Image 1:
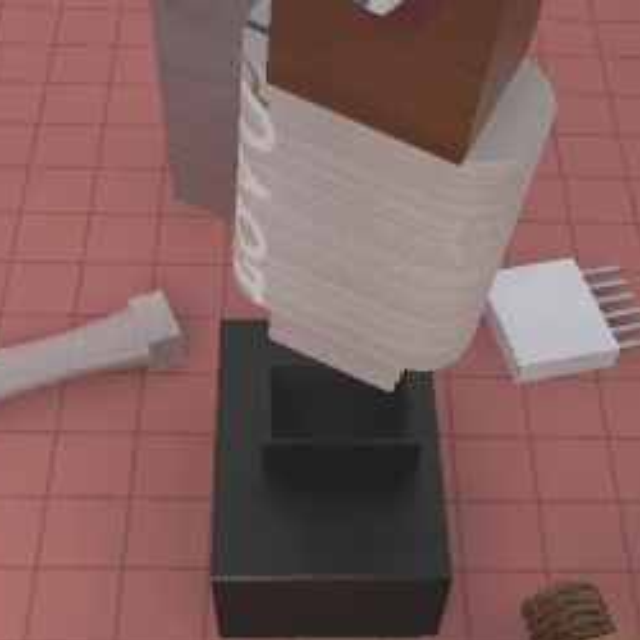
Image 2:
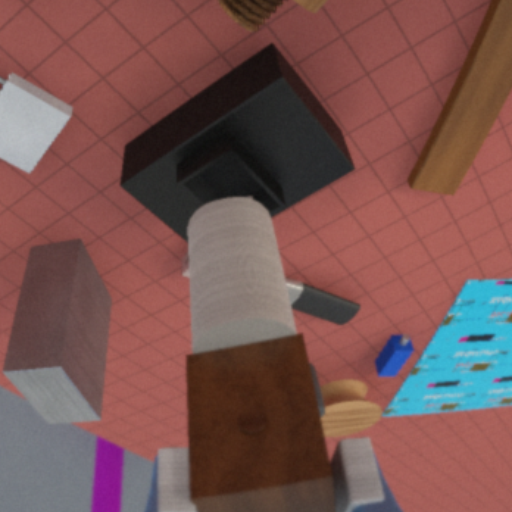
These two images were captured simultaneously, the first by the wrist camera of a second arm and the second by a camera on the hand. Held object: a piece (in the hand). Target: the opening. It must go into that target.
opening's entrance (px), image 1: [340, 401]
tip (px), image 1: [346, 337]
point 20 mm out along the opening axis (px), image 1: [344, 327]
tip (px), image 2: [233, 232]
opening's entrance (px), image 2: [232, 195]
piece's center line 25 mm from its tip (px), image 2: [241, 289]
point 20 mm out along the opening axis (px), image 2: [237, 239]
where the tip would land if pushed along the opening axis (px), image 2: [230, 195]
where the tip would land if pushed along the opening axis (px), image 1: [343, 399]

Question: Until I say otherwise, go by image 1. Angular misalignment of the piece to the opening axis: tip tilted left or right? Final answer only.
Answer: left

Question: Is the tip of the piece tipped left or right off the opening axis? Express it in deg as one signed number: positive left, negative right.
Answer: 5.2

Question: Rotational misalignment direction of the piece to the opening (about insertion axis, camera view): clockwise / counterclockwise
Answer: clockwise

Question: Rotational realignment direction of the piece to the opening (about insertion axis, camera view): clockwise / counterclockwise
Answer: counterclockwise

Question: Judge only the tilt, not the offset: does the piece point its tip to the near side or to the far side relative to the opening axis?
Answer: far side

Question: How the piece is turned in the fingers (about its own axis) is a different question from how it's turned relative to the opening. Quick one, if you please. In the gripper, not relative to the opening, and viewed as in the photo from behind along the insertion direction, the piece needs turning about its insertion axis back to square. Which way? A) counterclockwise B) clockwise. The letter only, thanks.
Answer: B

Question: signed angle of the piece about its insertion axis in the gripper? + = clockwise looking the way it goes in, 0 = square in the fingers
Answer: -13.9°
